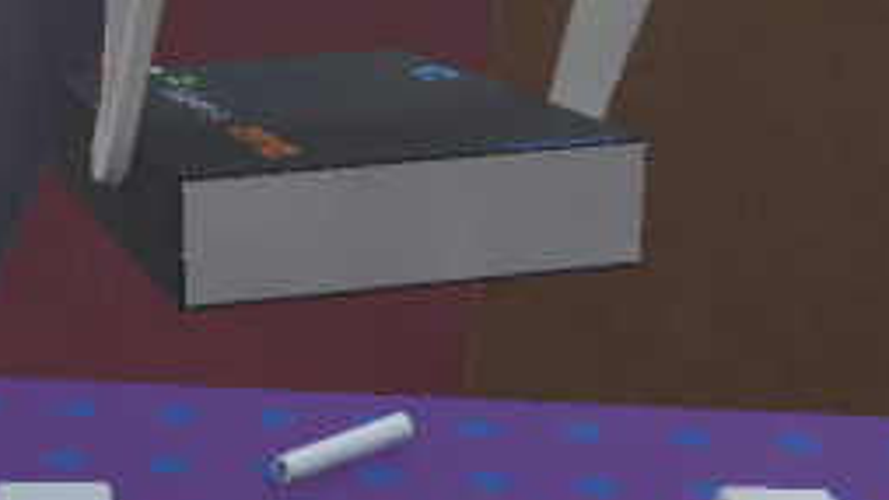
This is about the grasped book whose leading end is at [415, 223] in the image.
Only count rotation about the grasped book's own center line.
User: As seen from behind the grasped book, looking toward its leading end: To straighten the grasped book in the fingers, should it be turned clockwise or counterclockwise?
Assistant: Counterclockwise

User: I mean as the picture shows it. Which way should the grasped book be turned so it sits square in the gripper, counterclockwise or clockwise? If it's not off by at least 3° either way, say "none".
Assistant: Clockwise

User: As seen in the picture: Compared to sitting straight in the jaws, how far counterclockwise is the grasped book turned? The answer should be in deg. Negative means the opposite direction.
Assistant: +13

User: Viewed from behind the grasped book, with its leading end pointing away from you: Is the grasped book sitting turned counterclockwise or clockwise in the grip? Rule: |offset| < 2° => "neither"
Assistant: Clockwise
